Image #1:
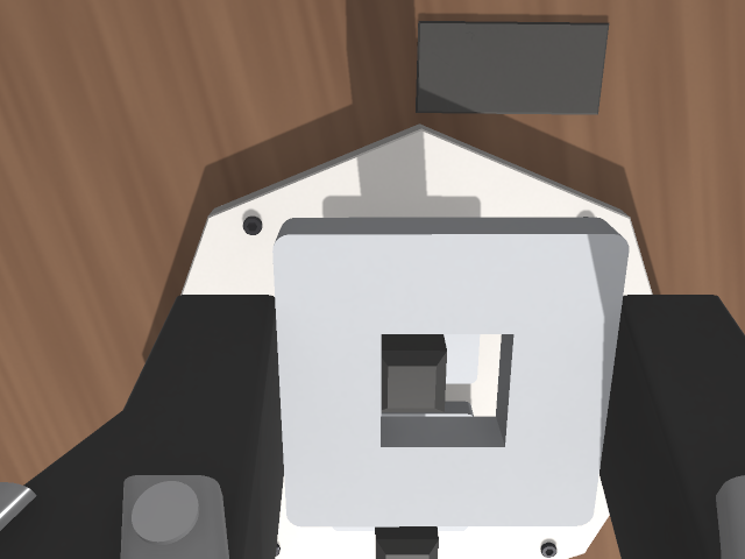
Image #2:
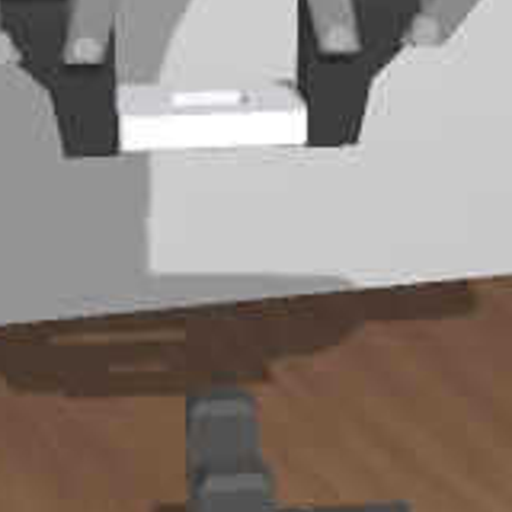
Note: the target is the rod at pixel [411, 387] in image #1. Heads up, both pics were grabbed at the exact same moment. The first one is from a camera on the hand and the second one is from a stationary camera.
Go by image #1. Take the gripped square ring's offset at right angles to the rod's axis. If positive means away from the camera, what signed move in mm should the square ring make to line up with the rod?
+26 mm

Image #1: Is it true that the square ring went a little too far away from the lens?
No

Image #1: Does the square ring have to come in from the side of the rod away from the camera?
No

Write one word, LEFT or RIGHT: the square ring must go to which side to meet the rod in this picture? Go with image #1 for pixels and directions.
LEFT

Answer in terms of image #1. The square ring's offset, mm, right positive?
4 mm

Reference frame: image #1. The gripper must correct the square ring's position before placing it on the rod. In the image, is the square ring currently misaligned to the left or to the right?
To the right
